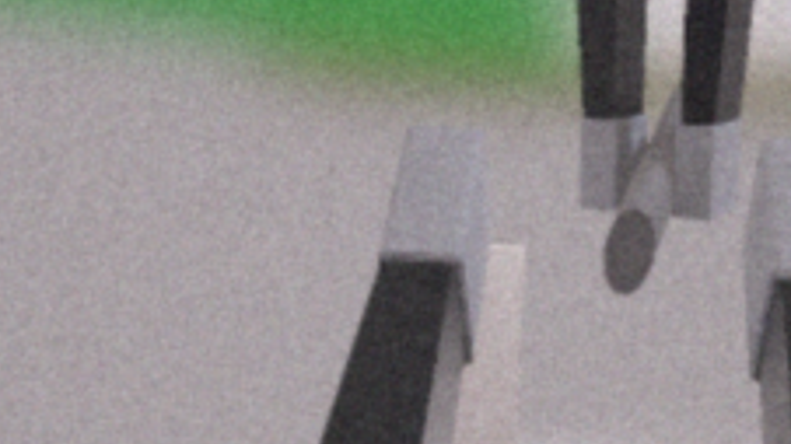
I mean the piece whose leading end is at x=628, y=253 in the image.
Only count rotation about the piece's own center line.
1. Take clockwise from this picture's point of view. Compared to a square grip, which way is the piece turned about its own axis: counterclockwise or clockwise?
clockwise
